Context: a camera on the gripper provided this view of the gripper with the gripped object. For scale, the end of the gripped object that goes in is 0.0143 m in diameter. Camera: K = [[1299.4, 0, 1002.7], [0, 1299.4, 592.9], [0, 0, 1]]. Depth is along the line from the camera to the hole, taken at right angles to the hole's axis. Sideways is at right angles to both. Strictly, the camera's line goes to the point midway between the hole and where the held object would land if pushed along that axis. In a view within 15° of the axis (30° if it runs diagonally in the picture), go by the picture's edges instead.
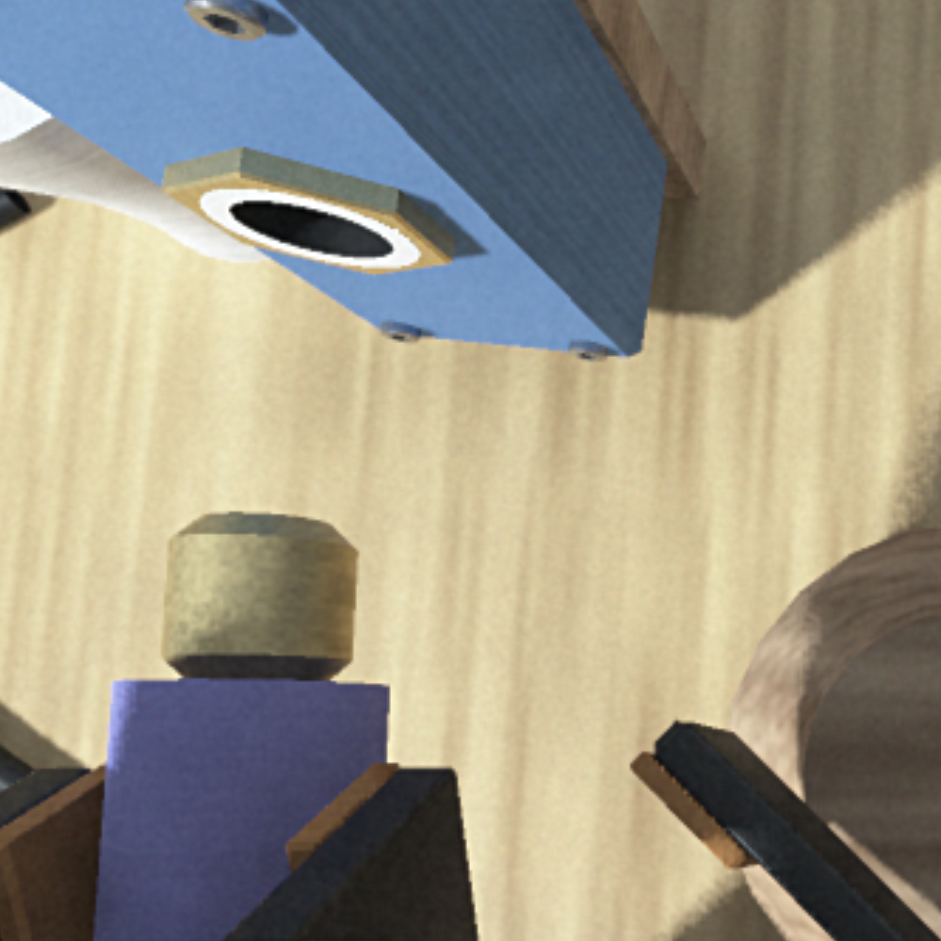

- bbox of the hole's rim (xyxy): [229, 200, 393, 258]
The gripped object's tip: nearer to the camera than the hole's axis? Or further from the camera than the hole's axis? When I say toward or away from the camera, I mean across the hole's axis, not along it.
nearer
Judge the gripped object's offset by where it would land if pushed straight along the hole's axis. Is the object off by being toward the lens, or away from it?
Toward the lens, 18.2 mm.
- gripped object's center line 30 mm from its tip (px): (246, 875)
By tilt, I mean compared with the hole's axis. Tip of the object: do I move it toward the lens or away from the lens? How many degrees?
Toward the lens, 3°
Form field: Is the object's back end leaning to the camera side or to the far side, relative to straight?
The back end leans 3° to the camera side.
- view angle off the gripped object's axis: 82 deg
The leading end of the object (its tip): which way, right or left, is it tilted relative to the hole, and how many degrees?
Left, 5°
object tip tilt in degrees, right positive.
-5
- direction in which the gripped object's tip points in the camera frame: [0.00, -0.99, 0.11]
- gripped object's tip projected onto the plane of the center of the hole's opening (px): (325, 173)
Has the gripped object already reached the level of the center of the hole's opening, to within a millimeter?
no
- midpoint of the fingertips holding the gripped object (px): (271, 861)
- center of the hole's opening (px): (313, 230)
